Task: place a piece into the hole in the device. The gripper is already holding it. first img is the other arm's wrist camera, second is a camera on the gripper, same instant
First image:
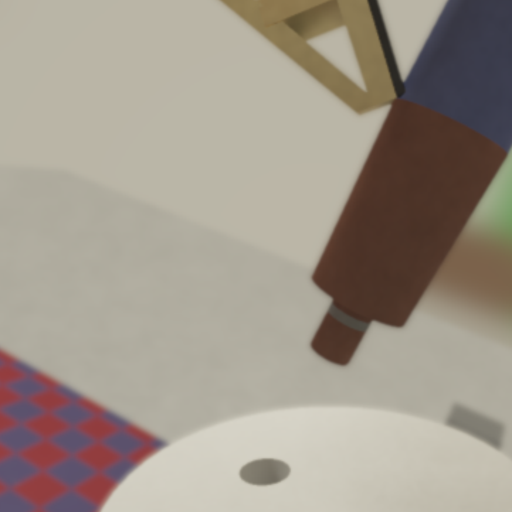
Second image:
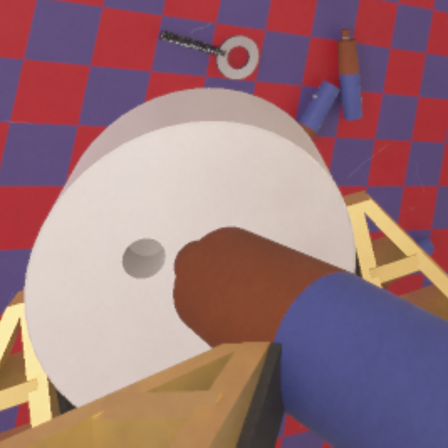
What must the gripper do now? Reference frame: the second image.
Tilt the piece's tail end 27 degrees left and 7 degrees away from the camera, pivoting on its tip. Shift the piece 5.5 mm left and 4.9 mm away from the camera. Then push it straight in.
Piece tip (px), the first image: (328, 354)
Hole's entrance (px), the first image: (264, 471)
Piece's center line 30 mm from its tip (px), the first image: (475, 80)
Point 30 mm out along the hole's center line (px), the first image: (253, 172)
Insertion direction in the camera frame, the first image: [0.02, 0.98, 0.19]
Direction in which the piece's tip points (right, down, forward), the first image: [-0.45, 0.87, 0.20]
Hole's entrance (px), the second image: (144, 258)
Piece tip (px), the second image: (192, 260)
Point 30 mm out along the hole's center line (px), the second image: (114, 419)
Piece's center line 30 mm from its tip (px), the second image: (362, 364)
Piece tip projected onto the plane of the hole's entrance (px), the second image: (193, 220)
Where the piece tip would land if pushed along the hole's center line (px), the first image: (330, 455)
